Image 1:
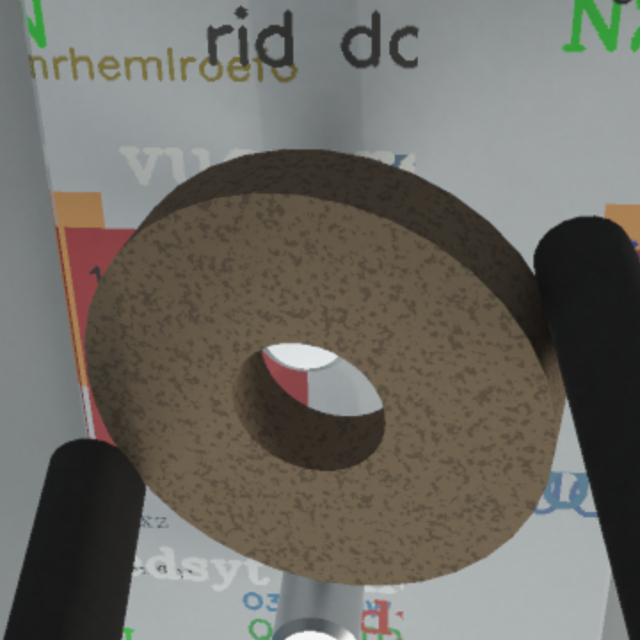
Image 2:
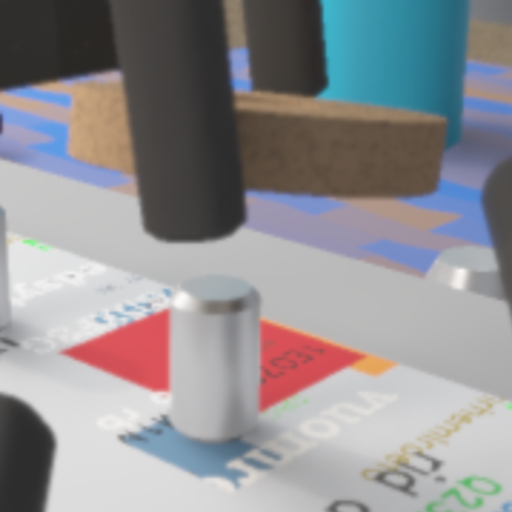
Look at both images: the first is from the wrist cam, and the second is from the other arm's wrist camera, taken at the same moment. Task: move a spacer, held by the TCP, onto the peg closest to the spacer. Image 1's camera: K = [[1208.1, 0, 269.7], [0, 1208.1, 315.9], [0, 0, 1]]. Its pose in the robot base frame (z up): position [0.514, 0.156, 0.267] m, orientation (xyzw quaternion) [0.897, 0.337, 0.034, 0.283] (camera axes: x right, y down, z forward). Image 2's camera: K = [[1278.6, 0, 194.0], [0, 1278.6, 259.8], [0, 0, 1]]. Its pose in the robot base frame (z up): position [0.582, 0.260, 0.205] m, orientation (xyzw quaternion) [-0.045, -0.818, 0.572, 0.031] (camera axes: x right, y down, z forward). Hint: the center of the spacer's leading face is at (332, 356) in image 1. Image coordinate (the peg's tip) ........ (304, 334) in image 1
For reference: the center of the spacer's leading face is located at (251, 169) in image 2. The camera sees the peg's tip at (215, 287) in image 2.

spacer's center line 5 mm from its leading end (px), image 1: (319, 383)
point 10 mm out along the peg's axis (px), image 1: (295, 378)
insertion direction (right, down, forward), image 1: [0.13, -0.53, 0.84]
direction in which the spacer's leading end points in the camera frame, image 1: [0.31, -0.55, 0.77]
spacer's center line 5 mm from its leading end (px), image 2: (255, 133)
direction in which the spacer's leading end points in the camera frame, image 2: [-0.10, 0.98, 0.18]
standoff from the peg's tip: 22.1 mm
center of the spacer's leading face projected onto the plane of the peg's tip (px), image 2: (249, 318)
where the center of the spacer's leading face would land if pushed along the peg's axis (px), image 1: (347, 257)

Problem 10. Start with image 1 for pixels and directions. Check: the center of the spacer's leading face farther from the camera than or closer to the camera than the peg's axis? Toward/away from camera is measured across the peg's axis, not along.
closer

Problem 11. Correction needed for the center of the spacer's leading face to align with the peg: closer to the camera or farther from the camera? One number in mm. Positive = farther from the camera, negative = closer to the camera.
12.5

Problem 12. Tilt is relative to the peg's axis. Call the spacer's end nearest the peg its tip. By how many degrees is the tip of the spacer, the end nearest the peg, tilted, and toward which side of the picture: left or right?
10° to the right

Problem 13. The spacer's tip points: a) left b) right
b

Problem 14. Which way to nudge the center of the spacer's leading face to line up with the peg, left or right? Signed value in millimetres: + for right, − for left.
-3.8

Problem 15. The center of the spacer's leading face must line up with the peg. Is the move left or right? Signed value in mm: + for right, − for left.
-3.8

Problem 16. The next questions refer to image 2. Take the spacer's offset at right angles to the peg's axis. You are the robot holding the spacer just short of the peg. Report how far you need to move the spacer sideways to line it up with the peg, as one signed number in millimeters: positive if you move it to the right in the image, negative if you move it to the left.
-5.1 mm
